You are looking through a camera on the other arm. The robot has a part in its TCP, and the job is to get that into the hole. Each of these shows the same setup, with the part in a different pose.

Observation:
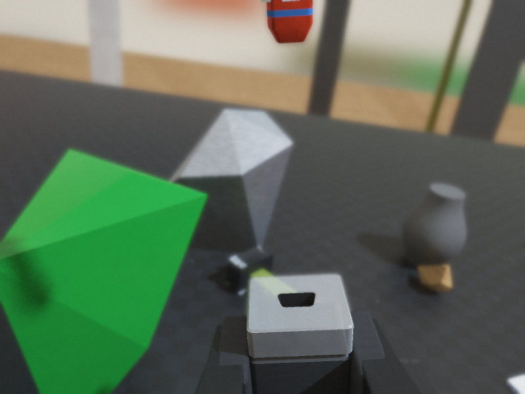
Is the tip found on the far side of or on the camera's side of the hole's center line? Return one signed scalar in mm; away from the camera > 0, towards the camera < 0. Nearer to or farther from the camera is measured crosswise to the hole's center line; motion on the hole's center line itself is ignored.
0
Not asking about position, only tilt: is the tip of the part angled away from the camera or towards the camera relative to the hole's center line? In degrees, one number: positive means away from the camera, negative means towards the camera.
0
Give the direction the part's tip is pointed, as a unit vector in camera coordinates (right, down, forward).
[0.05, 0.89, 0.45]
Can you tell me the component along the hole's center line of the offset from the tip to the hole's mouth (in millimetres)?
50 mm

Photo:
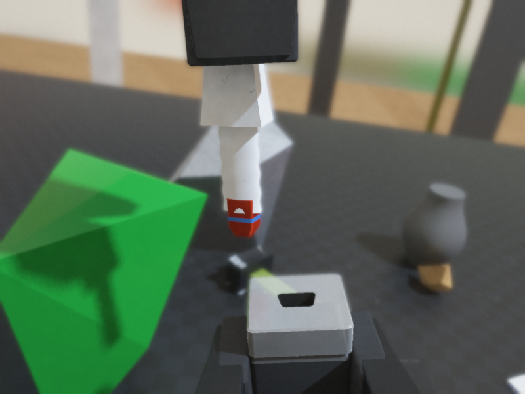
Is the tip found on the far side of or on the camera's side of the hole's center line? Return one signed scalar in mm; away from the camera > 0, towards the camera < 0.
+12
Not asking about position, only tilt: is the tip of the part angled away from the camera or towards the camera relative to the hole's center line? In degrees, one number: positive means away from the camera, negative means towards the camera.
-6
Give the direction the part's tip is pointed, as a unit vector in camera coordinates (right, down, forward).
[0.04, 0.94, 0.35]
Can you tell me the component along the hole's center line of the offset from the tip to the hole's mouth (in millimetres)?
9 mm

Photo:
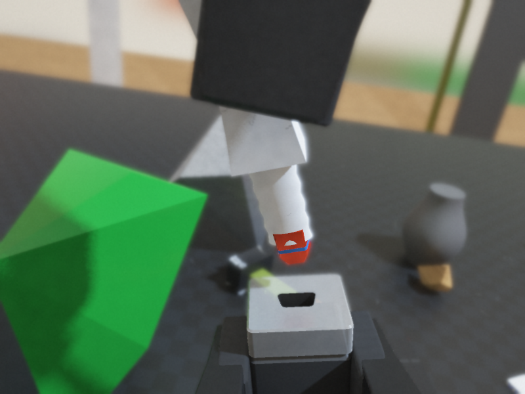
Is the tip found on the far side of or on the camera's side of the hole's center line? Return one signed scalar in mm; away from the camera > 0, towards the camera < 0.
+4
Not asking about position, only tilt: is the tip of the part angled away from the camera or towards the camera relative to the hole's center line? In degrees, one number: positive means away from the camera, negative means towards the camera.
+9
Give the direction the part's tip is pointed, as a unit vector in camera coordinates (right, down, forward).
[0.23, 0.79, 0.57]
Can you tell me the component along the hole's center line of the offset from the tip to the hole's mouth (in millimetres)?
7 mm

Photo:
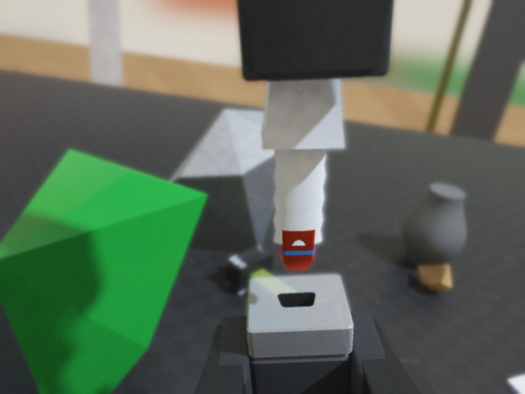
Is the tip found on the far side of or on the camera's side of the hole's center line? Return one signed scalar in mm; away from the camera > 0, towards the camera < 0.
-3
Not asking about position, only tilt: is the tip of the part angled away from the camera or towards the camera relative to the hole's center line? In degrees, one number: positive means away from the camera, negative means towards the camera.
0
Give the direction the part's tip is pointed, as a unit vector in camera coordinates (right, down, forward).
[0.01, 0.89, 0.45]
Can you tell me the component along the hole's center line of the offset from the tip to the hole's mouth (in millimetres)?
10 mm

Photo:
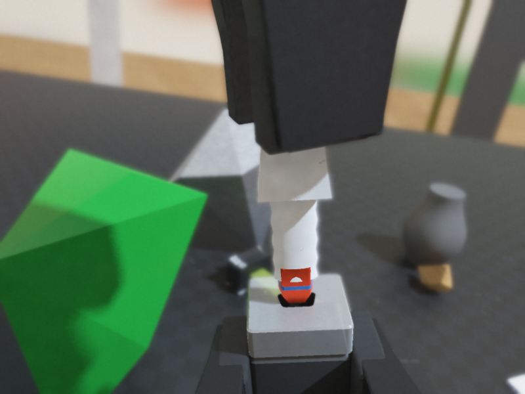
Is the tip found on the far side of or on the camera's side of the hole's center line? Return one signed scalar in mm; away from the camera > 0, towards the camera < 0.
0
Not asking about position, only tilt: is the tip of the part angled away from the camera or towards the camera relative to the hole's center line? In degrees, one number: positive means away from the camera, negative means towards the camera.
0
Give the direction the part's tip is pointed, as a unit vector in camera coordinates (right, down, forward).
[0.06, 0.89, 0.45]
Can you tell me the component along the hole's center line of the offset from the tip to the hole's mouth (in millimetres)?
0 mm

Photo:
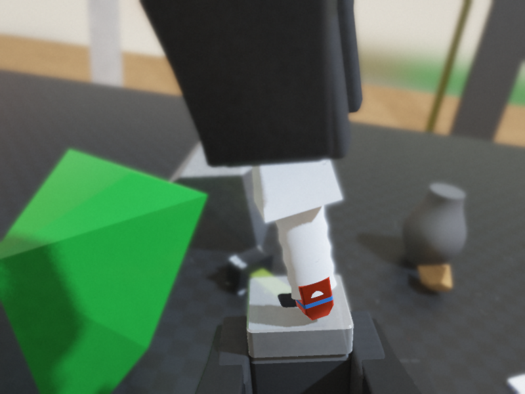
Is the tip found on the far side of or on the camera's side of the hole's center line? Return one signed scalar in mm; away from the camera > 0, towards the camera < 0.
-6
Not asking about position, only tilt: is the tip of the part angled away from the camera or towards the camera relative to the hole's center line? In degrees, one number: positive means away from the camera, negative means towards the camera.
+2
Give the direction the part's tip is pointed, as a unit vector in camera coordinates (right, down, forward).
[0.20, 0.87, 0.45]
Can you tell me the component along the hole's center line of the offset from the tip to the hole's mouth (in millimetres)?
2 mm

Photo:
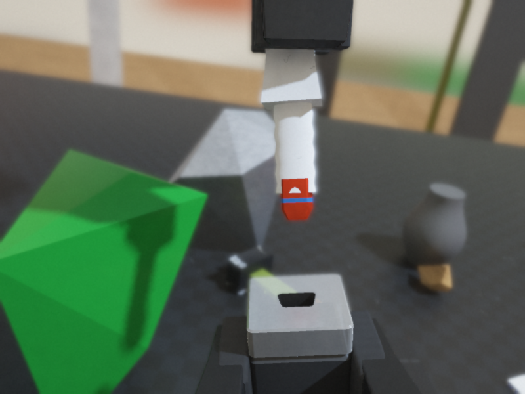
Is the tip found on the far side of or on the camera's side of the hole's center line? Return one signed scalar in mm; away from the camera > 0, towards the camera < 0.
+11
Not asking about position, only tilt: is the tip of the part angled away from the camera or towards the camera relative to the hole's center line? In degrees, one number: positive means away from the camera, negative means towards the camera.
-27
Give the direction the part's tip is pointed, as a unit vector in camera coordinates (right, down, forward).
[0.03, 1.00, -0.01]
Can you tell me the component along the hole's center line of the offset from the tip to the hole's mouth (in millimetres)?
12 mm

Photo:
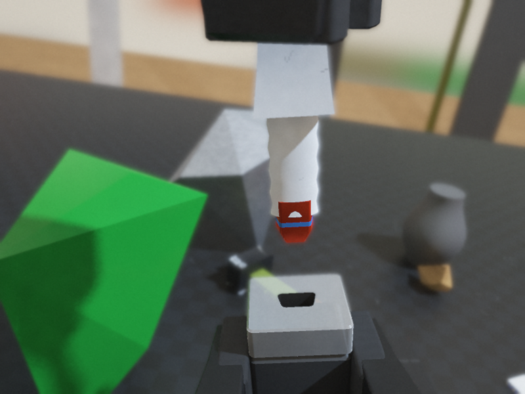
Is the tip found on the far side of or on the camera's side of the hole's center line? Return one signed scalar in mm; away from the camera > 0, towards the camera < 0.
0
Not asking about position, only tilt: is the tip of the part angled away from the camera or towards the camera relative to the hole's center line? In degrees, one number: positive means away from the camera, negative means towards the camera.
0
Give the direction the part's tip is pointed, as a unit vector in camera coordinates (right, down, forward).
[0.05, 0.89, 0.45]
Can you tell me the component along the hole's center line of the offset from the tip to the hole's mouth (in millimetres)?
15 mm
